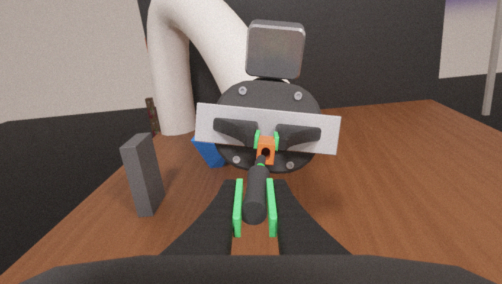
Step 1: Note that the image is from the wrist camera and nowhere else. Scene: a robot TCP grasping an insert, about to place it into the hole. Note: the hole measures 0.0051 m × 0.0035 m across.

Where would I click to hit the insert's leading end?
(260, 160)

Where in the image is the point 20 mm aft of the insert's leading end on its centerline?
(256, 191)

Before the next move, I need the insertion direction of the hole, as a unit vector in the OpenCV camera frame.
[0.05, -0.15, 0.99]

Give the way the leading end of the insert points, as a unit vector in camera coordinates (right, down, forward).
[0.09, -0.41, 0.91]

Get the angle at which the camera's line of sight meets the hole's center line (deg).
11

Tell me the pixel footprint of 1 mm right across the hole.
2.6

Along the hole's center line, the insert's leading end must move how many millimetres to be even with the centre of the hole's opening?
Unclear when looking along the axis: about 3 to 16 mm. A look from the side would settle it.

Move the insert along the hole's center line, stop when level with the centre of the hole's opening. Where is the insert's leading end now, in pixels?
(261, 154)

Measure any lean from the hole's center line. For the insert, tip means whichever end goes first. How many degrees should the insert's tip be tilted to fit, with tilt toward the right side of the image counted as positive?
-2°

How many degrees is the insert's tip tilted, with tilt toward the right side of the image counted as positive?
2°

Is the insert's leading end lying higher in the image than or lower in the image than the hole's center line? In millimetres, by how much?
0.2 mm lower

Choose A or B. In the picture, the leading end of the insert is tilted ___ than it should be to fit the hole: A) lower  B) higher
B

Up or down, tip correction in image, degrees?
Down 15°

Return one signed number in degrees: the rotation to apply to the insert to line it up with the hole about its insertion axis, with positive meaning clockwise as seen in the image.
-22

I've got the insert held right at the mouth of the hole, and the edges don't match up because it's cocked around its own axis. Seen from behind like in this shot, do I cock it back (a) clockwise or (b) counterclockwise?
b

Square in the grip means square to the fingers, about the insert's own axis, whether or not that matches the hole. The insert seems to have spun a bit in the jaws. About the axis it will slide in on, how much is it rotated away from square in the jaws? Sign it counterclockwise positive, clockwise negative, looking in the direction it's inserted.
-27°

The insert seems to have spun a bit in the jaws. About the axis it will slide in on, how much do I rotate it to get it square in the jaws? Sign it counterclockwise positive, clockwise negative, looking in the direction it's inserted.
27°

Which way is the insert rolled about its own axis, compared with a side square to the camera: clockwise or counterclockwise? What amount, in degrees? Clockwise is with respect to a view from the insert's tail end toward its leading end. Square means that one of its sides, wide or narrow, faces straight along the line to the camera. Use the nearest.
20 degrees clockwise

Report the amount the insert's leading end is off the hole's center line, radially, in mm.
1.7
